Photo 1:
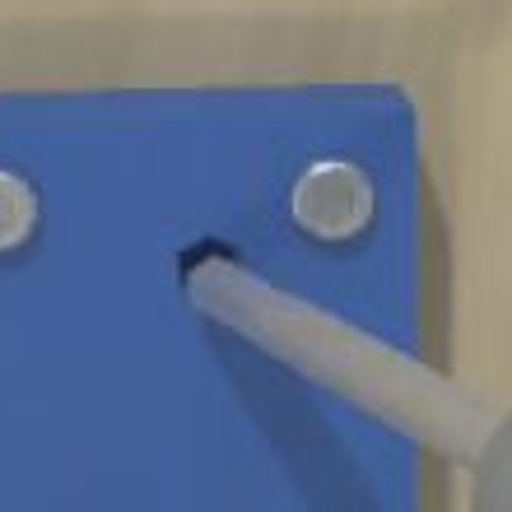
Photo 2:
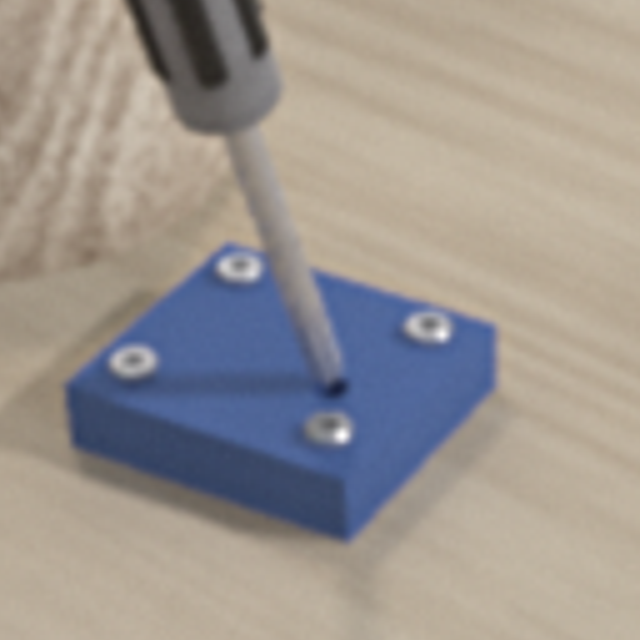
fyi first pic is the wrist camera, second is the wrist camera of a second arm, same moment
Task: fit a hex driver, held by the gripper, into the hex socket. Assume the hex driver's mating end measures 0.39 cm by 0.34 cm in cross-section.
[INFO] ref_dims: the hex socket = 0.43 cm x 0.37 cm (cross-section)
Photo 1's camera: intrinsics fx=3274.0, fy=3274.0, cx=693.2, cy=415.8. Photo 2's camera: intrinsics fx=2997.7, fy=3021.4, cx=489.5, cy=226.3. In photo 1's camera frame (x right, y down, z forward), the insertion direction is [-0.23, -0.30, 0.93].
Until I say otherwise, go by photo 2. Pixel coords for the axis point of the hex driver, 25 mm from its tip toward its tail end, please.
[273, 222]
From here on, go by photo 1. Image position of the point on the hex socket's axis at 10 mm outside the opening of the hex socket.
[224, 312]
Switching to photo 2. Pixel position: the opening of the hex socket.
[331, 386]
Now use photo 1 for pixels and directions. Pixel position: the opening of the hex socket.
[210, 269]
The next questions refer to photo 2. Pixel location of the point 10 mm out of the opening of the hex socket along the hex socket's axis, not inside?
[326, 310]
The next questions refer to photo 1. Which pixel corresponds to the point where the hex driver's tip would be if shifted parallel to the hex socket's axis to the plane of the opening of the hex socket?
[209, 276]
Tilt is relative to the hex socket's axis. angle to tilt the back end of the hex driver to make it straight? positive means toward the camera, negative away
+6°
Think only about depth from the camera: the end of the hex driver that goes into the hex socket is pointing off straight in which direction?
Toward the camera
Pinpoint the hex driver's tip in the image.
[212, 284]
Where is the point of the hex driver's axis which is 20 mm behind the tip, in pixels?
[355, 365]
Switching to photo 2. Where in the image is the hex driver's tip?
[326, 371]
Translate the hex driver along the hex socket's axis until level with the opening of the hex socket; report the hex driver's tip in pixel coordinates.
[327, 385]
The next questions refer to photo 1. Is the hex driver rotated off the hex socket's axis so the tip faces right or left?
left
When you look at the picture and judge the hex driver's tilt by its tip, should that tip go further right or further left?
The tip should go further right.
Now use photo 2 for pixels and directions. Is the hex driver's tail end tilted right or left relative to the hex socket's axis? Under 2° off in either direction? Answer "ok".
left
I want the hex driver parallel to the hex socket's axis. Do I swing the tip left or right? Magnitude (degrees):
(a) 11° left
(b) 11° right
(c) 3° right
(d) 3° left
a
